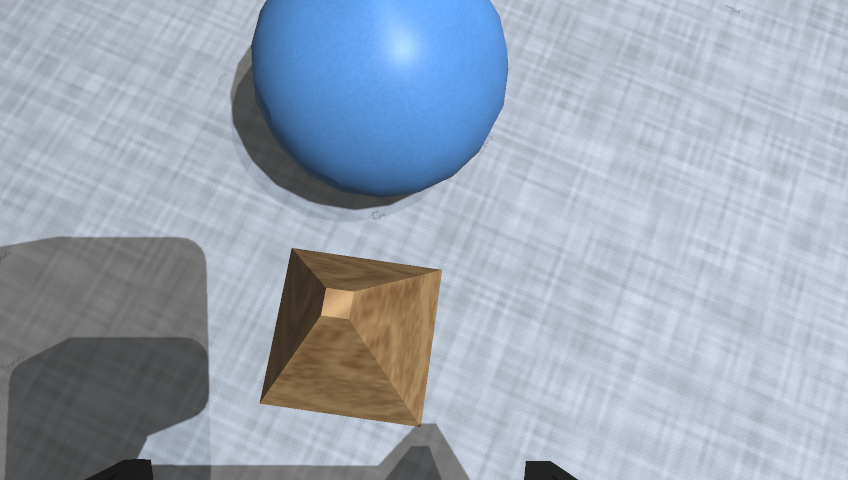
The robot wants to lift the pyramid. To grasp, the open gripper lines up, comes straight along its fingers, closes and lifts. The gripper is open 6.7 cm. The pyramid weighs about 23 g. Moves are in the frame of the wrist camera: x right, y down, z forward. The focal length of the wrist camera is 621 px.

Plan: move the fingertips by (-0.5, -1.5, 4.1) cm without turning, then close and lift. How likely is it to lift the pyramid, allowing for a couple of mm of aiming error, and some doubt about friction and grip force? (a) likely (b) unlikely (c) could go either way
a
